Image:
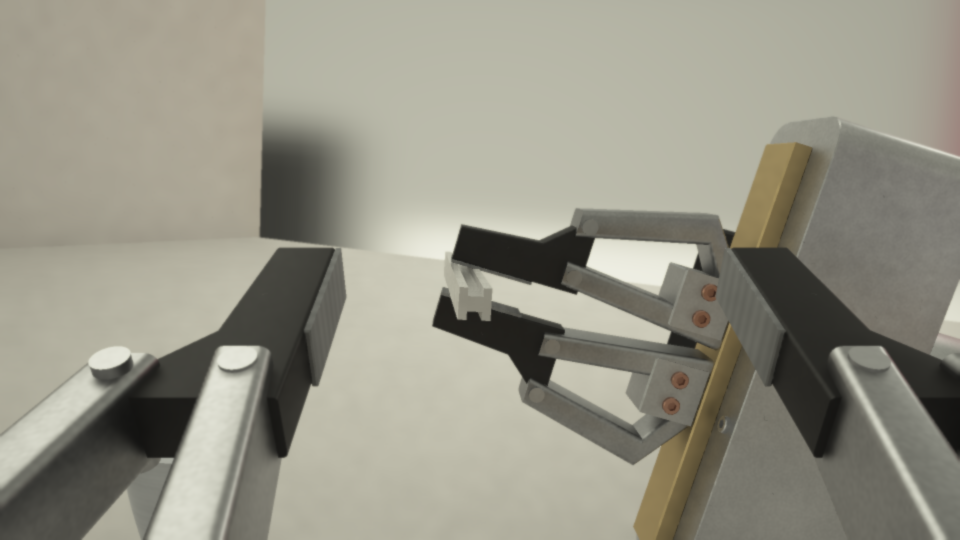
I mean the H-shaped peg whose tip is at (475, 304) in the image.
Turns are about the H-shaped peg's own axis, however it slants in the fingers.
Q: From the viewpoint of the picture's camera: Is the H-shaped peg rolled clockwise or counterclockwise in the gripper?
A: Counterclockwise
